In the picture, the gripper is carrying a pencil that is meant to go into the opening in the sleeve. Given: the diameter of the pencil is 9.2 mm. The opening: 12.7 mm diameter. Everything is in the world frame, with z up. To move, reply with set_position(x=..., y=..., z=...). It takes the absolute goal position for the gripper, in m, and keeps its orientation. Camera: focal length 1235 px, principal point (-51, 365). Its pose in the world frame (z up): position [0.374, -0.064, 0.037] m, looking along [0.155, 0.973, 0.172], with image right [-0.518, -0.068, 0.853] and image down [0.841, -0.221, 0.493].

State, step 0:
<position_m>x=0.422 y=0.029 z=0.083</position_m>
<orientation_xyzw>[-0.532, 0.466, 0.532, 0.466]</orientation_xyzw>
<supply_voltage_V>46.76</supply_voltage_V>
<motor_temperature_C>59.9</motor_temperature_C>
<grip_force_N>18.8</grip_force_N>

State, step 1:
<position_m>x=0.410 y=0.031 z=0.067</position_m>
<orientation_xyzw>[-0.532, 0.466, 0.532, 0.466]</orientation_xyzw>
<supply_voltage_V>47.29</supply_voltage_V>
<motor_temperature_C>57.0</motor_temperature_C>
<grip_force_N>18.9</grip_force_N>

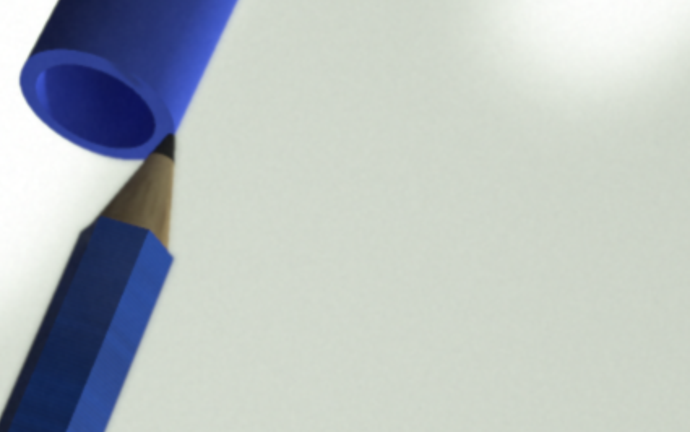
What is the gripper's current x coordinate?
0.410 m
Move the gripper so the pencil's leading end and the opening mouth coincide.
set_position(x=0.411, y=0.036, z=0.060)
